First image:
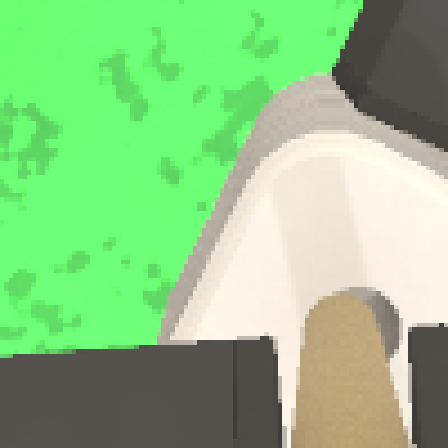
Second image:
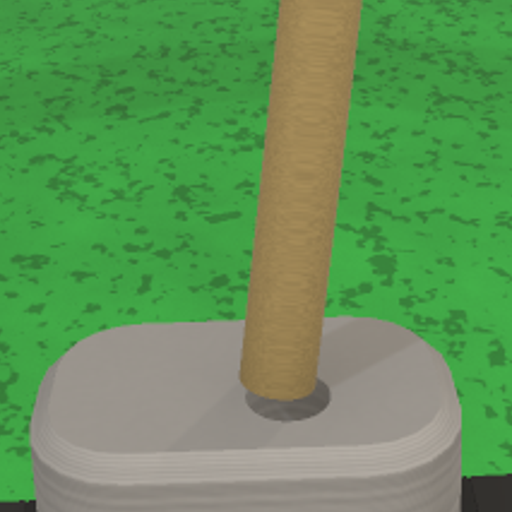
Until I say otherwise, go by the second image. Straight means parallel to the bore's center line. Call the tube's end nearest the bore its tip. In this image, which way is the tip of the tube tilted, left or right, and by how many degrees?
Left, 8 degrees

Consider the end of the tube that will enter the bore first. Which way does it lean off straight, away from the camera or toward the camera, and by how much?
Toward the camera, 4°

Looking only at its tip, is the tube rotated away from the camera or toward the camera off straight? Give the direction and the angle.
Toward the camera, 4°

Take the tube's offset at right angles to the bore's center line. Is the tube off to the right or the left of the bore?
It's off to the left.

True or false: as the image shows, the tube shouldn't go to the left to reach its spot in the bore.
True

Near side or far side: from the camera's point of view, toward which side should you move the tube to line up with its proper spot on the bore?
Near side

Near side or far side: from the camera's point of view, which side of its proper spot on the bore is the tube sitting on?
Far side
